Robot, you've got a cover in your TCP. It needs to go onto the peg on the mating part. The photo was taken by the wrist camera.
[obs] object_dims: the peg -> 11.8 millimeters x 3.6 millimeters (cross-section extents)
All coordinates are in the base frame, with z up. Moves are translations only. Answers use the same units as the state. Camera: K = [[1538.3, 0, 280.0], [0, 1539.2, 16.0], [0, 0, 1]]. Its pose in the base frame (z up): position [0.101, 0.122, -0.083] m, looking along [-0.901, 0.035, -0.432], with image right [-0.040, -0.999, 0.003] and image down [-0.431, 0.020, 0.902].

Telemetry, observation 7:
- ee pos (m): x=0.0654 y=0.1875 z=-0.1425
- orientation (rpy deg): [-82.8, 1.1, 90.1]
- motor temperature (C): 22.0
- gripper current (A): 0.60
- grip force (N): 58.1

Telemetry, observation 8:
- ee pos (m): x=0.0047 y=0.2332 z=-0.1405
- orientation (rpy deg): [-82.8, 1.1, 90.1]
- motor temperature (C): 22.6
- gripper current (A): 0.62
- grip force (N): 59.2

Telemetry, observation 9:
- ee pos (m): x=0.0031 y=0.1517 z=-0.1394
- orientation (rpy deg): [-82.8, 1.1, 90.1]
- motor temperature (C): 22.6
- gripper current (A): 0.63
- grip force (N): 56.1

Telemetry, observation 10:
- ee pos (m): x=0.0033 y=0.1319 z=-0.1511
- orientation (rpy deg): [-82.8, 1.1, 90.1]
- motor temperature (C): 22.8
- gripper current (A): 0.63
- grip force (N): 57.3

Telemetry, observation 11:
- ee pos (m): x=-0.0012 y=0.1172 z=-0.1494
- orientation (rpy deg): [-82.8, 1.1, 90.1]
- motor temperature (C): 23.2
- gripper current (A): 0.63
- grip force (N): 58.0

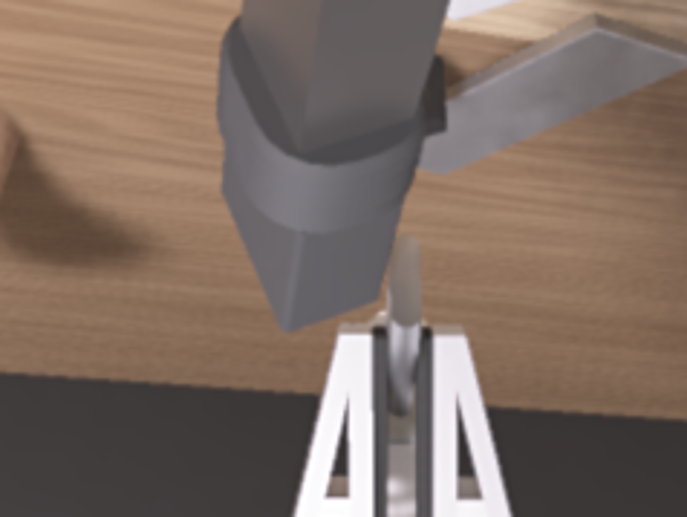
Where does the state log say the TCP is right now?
x=-0.0012 y=0.1172 z=-0.1494

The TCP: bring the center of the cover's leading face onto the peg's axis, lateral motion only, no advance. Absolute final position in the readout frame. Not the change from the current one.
x=-0.0006 y=0.1047 z=-0.1450

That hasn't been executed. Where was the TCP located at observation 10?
x=0.0033 y=0.1319 z=-0.1511

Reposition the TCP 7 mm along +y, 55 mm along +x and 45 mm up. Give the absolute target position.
x=0.0538 y=0.1242 z=-0.1044
